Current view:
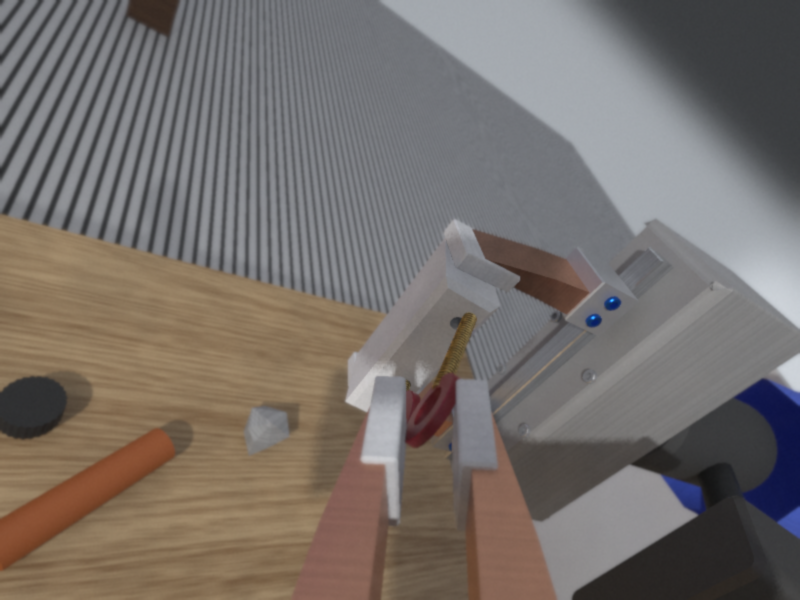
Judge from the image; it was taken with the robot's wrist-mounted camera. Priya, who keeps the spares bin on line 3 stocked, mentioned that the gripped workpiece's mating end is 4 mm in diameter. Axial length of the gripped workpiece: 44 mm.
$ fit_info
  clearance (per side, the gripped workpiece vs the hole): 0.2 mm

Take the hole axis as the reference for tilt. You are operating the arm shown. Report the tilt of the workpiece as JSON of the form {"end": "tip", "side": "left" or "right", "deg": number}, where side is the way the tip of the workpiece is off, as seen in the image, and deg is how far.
{"end": "tip", "side": "right", "deg": 16}

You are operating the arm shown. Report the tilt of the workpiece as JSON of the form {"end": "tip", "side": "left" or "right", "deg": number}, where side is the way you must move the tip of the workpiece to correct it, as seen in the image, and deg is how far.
{"end": "tip", "side": "left", "deg": 16}

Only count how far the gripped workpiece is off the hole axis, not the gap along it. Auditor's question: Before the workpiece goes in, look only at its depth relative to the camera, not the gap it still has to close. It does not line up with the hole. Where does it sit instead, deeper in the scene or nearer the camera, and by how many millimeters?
Nearer the camera, 3.5 mm

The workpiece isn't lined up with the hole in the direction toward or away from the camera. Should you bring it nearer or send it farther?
Farther

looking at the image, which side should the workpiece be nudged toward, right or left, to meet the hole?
left
